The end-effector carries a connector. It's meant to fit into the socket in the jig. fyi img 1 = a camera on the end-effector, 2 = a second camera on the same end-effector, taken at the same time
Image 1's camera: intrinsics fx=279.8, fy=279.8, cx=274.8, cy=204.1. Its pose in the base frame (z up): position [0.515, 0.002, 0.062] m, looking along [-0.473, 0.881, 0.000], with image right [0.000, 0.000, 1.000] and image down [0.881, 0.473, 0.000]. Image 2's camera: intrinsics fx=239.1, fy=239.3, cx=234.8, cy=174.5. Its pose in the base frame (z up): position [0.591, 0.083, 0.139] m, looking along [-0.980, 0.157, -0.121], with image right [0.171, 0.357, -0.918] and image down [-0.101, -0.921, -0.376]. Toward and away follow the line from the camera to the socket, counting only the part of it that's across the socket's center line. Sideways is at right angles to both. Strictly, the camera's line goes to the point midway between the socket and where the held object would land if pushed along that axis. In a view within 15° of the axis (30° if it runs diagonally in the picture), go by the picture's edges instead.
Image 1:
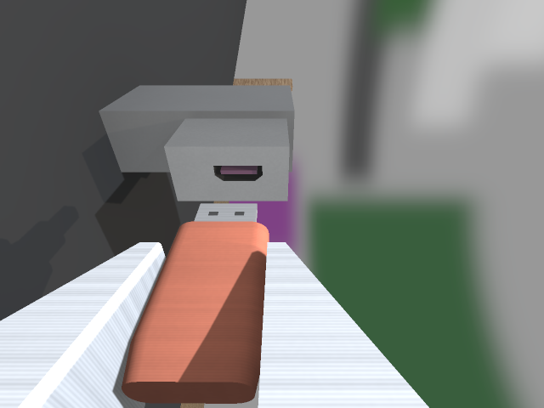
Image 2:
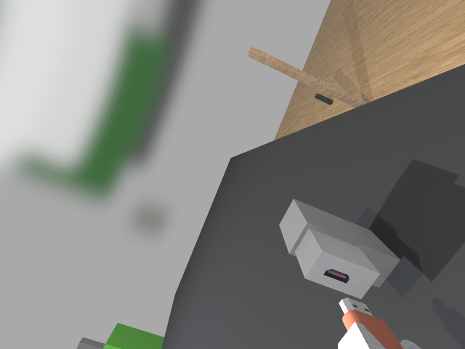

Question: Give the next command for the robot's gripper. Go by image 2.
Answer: It's lined up and straight, so push it straight in.
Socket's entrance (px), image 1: (238, 173)
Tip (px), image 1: (229, 210)
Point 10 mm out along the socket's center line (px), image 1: (234, 191)
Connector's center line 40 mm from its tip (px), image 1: (190, 386)
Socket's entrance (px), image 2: (337, 275)
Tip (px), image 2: (353, 303)
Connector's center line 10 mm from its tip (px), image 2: (364, 322)
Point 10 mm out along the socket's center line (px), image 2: (345, 289)
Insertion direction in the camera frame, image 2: [0.00, -0.31, 0.95]
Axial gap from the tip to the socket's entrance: 19 mm
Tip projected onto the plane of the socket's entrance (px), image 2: (337, 275)
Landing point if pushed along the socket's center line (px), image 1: (237, 173)
